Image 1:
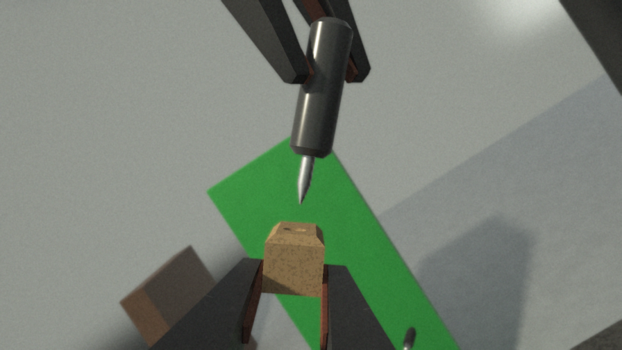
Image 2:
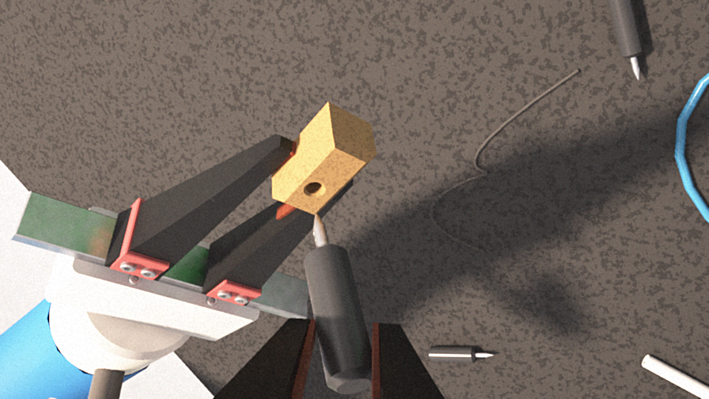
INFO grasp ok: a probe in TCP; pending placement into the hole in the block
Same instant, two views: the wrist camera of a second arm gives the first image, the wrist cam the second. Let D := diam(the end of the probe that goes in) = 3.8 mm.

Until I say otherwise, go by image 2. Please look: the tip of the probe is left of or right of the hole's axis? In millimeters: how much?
left, 0.2 mm

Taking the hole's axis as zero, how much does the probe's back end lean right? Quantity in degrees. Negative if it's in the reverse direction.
6

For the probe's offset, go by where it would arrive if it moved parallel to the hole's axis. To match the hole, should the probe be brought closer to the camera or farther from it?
Closer

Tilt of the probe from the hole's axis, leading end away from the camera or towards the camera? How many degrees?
towards, 2°

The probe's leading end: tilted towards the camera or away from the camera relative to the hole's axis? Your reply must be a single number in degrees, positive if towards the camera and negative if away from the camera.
2
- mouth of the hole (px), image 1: (294, 229)
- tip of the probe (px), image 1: (300, 204)
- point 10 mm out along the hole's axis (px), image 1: (297, 195)
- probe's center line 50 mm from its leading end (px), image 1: (331, 32)
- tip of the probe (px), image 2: (316, 213)
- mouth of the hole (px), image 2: (314, 189)
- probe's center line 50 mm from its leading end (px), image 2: (351, 375)
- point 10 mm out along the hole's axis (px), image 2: (316, 215)
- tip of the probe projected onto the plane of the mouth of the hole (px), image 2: (314, 194)
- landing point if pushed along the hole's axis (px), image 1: (298, 230)

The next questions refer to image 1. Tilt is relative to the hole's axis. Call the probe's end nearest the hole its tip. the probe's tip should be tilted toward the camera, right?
no

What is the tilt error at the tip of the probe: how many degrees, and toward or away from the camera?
2° toward the camera

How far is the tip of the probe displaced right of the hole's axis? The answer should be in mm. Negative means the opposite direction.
1.1

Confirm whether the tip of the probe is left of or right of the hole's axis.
right
